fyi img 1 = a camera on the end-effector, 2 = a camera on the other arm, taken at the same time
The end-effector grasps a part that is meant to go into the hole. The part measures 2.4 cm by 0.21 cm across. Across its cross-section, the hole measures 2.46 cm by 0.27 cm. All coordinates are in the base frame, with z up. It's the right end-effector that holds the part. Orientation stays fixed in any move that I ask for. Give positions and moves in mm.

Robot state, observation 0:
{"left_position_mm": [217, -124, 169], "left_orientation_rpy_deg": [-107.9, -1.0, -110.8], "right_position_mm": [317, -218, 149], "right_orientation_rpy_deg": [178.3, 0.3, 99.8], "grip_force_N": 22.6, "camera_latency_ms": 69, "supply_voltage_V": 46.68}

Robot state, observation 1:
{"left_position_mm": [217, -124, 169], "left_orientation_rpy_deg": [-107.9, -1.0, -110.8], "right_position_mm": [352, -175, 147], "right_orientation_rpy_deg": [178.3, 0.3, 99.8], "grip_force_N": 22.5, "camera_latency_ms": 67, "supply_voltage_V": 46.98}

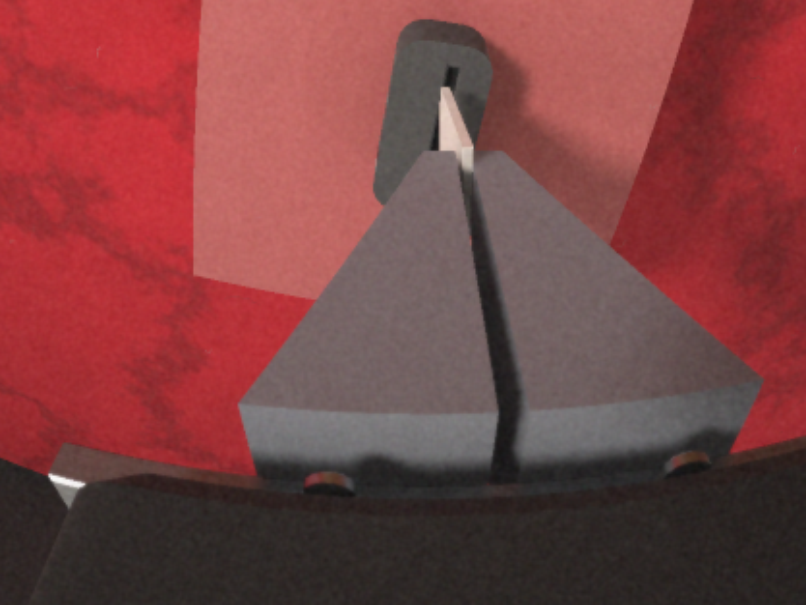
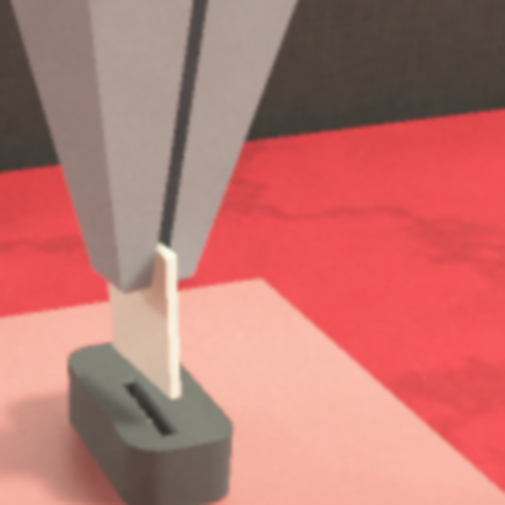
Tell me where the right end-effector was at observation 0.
[317, -218, 149]
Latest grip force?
22.5 N
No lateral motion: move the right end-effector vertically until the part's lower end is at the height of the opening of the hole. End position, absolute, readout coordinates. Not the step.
[352, -175, 140]
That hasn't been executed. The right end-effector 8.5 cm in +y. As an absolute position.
[352, -90, 147]
